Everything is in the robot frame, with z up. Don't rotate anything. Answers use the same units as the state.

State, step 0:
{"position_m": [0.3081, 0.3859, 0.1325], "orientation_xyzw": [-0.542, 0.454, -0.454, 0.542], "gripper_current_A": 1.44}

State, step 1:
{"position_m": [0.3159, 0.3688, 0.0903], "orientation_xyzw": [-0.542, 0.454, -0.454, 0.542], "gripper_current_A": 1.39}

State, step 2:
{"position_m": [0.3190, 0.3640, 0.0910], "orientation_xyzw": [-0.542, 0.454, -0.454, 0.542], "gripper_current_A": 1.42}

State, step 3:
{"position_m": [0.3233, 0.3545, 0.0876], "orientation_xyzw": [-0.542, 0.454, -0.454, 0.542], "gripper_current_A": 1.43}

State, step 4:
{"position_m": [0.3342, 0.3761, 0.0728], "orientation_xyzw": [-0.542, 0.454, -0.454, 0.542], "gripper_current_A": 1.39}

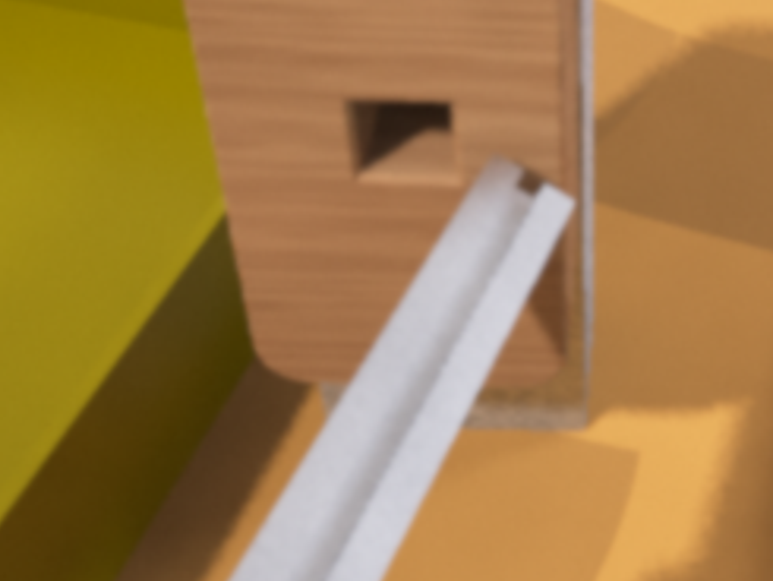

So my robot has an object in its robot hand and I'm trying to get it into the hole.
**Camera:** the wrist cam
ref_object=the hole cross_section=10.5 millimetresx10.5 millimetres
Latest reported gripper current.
1.39 A
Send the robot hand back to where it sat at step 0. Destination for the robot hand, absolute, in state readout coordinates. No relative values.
[0.3081, 0.3859, 0.1325]
